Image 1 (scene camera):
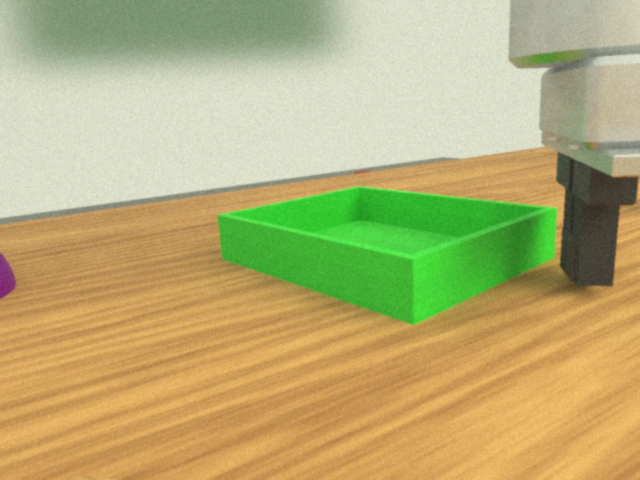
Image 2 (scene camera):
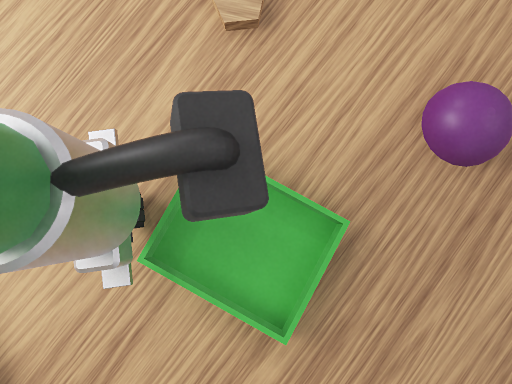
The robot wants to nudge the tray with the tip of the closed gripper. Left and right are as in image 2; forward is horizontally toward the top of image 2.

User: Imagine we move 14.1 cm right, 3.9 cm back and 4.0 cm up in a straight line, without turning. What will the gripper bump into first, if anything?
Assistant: The tray
